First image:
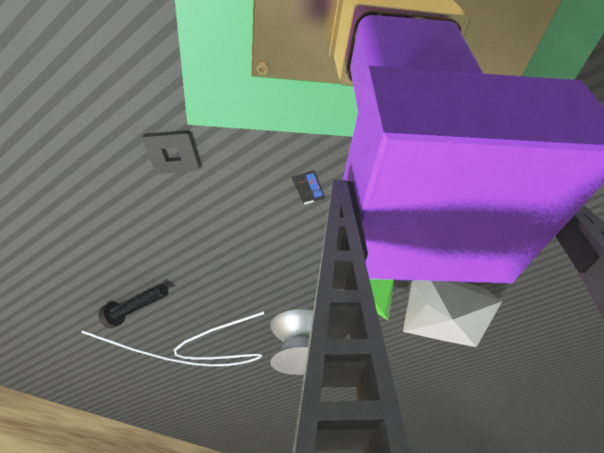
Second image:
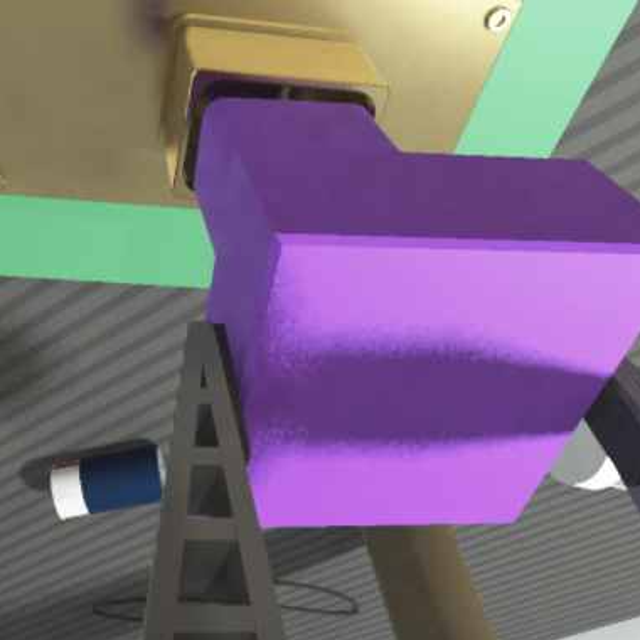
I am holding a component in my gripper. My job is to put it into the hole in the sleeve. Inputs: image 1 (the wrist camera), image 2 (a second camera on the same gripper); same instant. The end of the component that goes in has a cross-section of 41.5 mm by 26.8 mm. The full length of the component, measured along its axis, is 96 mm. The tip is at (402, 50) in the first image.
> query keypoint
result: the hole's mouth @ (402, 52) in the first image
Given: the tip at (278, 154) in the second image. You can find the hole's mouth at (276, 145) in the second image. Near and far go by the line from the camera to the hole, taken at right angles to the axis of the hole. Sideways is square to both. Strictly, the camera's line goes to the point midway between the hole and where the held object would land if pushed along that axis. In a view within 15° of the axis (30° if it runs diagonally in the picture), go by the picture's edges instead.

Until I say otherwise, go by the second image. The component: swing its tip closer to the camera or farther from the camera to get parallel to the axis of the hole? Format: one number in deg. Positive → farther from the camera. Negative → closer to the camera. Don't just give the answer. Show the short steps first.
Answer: If it were straight, the component would be seen about 31° from end-on
It's seen about 28° from end-on
Its back end leans 31 - 28 = 3° closer to the camera, so its tip points farther from the camera
Final answer: -3
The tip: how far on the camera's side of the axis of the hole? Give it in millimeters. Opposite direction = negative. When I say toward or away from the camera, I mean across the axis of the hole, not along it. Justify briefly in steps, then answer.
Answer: The second image: tip at (278, 154), hole at (276, 145)
The first image: tip at (402, 50), hole at (402, 52)
Let g be the gap along the axis, d the offset away from the second image's camera, and s the offset to the right in the second image
s ≈ -0.3 mm
In the second image it looks 2.2 mm out along the axis: 0.5 g + 0.86 d = 2.2
In the first image it looks -0.6 mm out along the axis: 0.46 g - 0.88 d - 0.12 s = -0.6
Solving: g = 1.7 mm, d = 1.6 mm
Final answer: -1.6
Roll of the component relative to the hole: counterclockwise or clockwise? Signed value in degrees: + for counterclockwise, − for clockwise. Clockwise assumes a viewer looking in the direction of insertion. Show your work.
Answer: Across its tip, its midline runs from (198, 151) to (357, 157)
Matched to the hole, that would run from (198, 148) to (356, 160)
So it's rolled about 2° counterclockwise
Final answer: +2
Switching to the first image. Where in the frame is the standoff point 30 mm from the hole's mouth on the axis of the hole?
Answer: (419, 86)
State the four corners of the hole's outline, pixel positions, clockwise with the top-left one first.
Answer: (359, 11), (463, 22), (438, 88), (345, 80)
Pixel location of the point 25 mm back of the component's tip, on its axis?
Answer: (413, 83)
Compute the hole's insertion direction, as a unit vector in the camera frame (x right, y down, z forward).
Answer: [-0.05, -0.72, 0.69]
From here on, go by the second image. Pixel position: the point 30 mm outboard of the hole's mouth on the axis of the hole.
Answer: (301, 210)
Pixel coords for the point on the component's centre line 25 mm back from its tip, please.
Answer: (303, 200)
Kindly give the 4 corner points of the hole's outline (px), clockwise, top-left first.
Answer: (202, 80), (378, 97), (340, 202), (182, 190)
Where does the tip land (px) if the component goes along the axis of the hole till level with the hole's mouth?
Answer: (277, 151)
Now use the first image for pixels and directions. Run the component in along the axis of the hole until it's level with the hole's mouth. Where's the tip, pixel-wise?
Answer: (401, 49)
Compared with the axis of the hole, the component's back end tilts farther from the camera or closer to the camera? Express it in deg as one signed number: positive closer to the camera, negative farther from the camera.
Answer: -3
